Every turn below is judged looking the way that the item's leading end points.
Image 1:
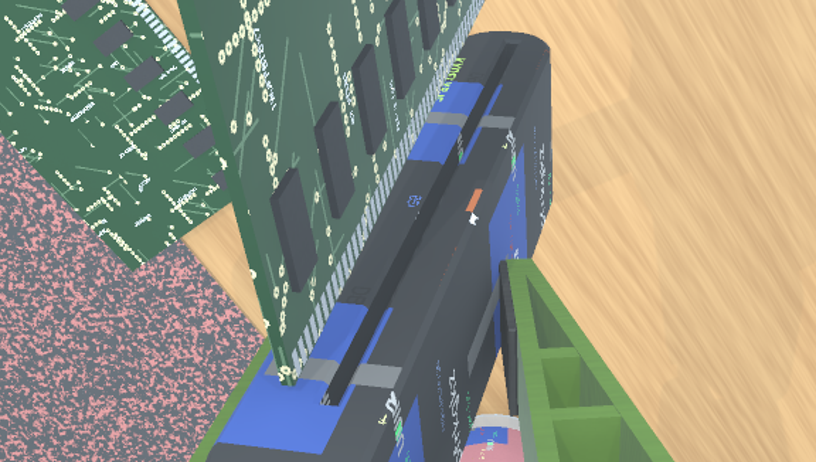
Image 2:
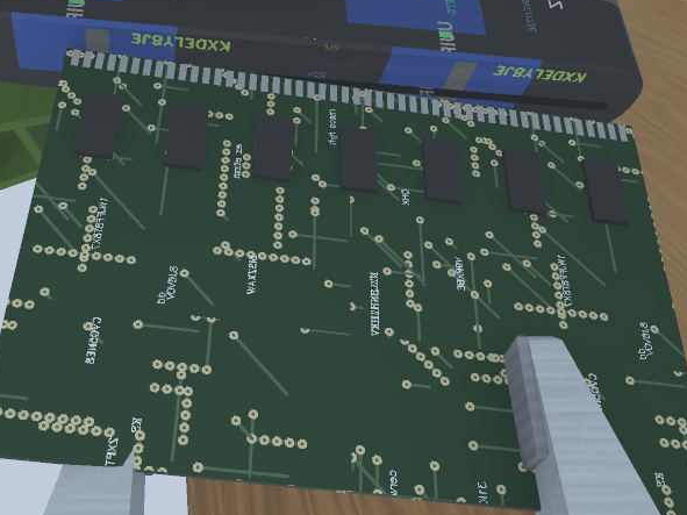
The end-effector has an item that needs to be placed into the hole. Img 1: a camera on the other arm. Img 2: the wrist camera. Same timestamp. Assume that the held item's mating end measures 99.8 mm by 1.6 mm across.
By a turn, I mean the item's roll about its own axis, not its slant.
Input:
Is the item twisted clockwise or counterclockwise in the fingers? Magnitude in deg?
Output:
9° clockwise
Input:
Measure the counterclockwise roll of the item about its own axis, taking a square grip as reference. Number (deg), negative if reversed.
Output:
-9
